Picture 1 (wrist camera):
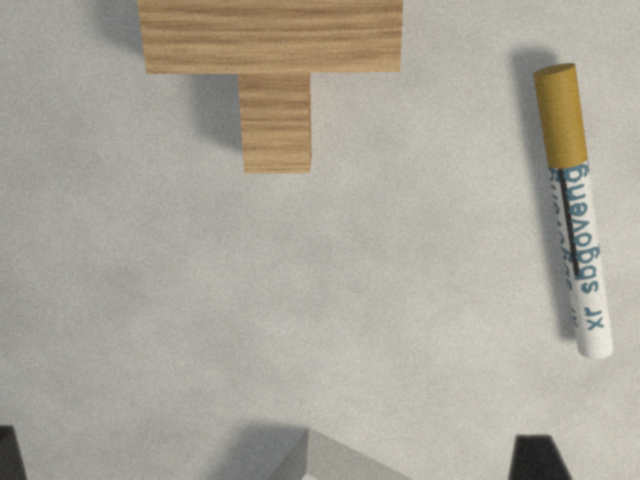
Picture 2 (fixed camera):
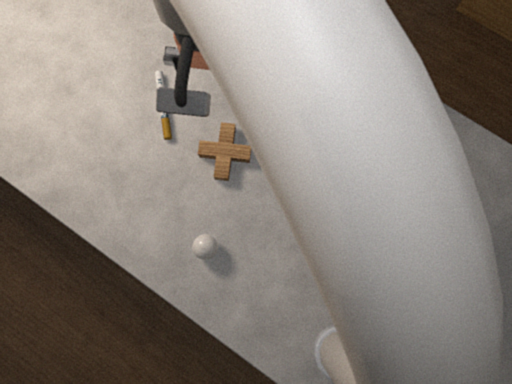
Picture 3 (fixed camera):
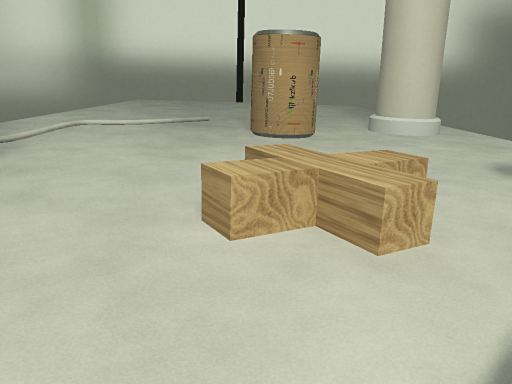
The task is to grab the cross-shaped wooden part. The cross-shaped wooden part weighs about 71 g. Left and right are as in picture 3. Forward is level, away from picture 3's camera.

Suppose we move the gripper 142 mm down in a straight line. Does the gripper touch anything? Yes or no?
No
